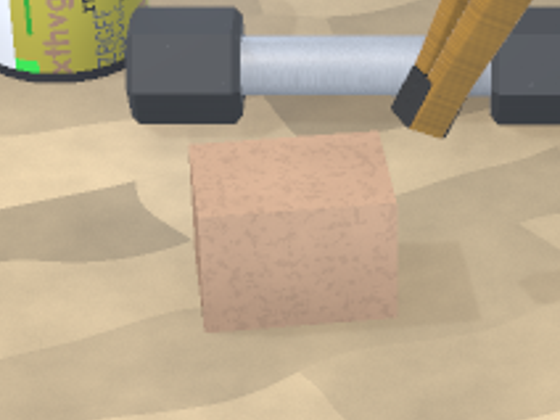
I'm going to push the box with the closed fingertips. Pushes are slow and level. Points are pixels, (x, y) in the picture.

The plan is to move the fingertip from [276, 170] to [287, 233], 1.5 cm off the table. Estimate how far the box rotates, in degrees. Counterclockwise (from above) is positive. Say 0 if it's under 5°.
0
